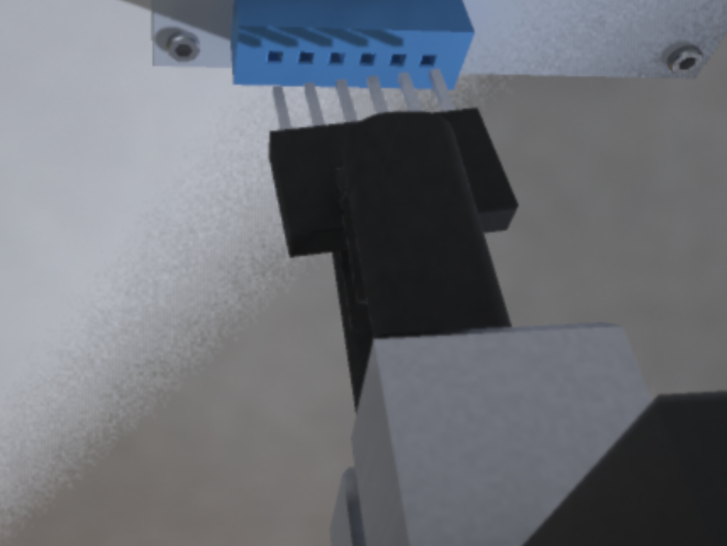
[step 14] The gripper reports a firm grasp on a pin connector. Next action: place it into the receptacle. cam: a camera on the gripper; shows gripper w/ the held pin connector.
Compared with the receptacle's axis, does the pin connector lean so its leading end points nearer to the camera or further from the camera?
Nearer

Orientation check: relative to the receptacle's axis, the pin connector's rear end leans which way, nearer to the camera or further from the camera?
Further

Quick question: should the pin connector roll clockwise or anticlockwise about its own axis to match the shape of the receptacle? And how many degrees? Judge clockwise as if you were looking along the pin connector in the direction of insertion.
Clockwise, 5°

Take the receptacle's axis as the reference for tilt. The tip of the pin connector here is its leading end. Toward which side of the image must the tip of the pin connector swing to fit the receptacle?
Right

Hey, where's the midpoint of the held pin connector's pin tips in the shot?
(356, 81)

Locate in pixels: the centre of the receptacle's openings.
(351, 59)

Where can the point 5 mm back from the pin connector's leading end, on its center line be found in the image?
(363, 104)

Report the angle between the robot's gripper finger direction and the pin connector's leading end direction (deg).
6°

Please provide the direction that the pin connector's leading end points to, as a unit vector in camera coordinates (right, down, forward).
[-0.14, -0.79, 0.60]

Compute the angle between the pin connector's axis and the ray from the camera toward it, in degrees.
49°

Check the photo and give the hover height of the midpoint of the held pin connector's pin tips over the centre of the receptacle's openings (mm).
5 mm

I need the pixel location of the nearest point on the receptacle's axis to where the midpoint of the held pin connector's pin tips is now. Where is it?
(356, 80)

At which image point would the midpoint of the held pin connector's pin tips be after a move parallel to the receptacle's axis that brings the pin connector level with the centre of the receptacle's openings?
(351, 59)
